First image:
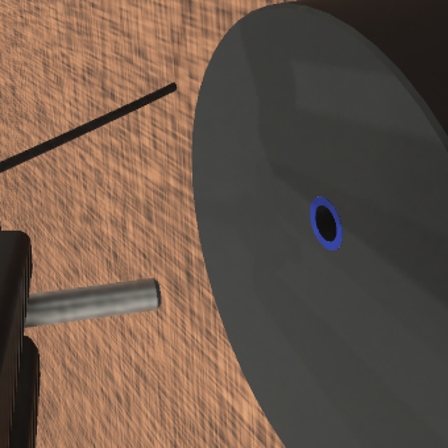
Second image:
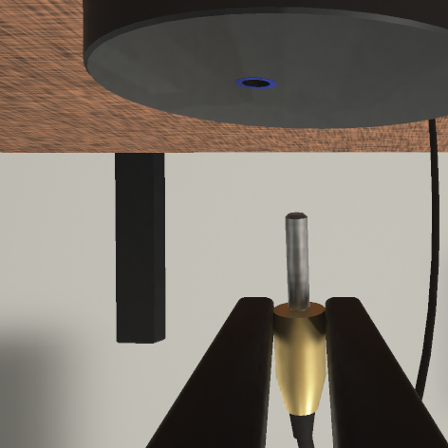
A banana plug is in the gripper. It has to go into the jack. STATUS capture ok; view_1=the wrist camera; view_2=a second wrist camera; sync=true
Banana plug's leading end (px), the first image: (159, 293)
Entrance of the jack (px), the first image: (326, 223)
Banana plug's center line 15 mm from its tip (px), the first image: (41, 309)
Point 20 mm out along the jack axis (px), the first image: (186, 261)
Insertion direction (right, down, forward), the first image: [0.92, -0.16, 0.34]
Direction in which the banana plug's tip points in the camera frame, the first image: [0.99, -0.11, 0.10]
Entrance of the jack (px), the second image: (256, 83)
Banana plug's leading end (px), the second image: (296, 213)
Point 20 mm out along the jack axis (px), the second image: (256, 201)
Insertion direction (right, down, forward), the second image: [0.00, -1.00, -0.03]
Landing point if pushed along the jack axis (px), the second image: (296, 90)
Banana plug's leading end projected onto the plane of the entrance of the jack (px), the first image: (304, 252)
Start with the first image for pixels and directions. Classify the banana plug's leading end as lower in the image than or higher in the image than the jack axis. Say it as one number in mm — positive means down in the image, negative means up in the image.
2.9
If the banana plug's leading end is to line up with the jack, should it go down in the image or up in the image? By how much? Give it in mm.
Up, 2.9 mm
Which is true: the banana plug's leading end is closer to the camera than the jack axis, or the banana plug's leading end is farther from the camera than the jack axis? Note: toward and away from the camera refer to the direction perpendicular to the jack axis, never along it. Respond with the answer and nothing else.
Farther
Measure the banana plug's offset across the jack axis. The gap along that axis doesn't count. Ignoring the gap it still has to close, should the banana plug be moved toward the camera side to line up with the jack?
Yes
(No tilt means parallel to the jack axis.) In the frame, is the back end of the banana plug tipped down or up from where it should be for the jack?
up
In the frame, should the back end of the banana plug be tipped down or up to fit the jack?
down
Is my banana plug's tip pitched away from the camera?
No.
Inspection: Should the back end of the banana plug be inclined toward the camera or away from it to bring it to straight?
The back end should be inclined 13° toward the camera.
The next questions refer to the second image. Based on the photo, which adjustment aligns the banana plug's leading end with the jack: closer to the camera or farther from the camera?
Closer
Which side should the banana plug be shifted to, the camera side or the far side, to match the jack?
The camera side, 4.0 mm.
